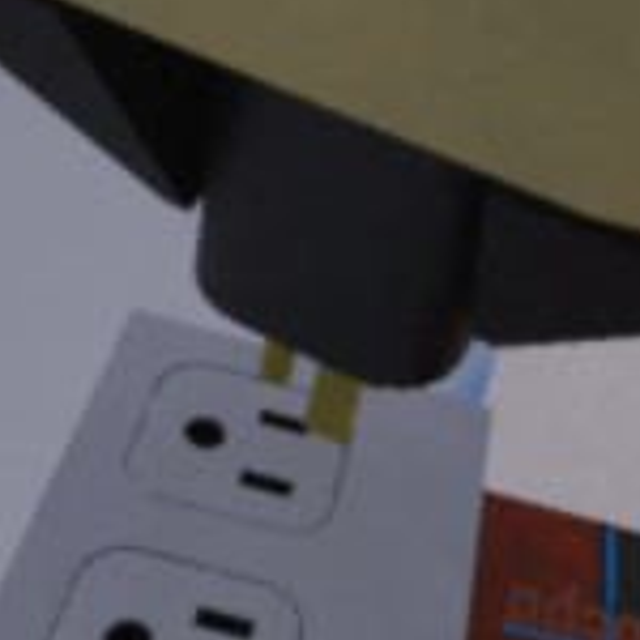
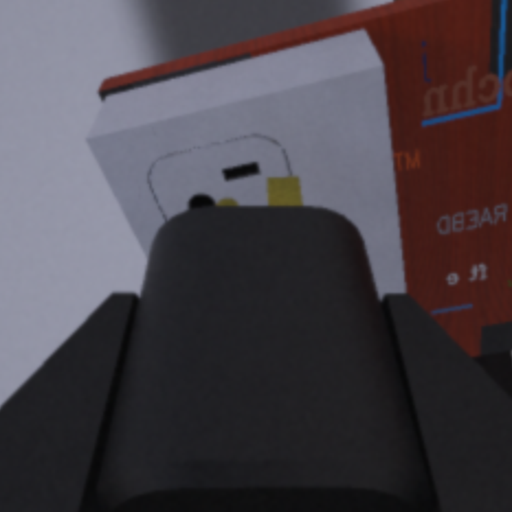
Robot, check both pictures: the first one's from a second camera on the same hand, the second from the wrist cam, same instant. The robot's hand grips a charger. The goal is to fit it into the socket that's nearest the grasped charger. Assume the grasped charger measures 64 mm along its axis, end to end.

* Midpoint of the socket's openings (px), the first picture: (242, 443)
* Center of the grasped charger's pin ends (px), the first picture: (310, 392)
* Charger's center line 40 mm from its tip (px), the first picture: (374, 150)
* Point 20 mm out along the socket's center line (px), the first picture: (262, 346)
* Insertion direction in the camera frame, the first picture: [-0.17, 0.60, 0.78]
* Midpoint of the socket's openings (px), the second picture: (226, 199)
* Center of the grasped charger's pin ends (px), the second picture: (256, 205)
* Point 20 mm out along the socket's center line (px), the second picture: (223, 257)
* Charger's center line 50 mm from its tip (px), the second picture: (260, 423)
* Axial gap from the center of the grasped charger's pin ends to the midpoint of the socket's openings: 10.3 mm
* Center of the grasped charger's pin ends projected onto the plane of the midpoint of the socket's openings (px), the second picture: (256, 178)
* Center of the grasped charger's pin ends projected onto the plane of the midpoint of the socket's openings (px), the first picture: (298, 439)

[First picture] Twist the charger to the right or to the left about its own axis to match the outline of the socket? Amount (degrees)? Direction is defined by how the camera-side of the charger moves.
Right, 14°

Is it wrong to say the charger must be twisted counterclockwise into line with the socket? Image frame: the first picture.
No

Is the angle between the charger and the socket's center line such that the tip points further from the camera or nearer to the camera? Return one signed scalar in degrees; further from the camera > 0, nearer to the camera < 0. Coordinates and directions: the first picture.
0

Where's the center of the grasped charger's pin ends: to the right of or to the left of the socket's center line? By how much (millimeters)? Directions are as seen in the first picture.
Right, 8.0 mm

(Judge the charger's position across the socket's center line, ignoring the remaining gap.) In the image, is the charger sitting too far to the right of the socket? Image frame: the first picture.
Yes

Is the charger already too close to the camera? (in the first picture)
No
